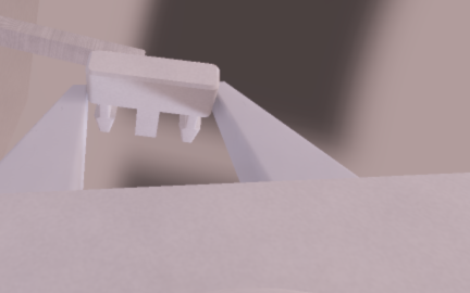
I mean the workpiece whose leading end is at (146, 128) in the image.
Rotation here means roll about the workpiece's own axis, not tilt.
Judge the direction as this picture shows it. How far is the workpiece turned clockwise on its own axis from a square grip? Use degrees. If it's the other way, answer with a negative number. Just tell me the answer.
10
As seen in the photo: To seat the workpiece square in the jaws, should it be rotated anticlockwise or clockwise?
Anticlockwise
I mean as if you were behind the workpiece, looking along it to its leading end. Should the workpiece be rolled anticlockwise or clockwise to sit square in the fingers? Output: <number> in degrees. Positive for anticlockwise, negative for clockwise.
10
